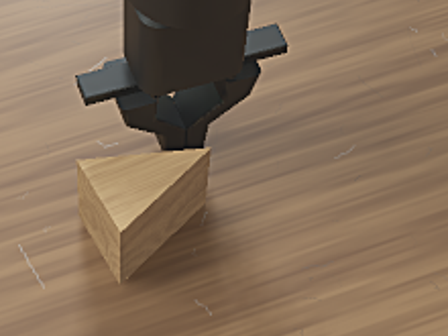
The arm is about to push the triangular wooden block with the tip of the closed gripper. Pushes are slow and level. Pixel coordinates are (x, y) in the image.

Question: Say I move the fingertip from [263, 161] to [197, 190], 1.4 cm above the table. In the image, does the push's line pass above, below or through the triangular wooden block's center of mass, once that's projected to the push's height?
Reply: Through it

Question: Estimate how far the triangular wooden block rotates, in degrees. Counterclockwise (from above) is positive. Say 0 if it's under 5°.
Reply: 0
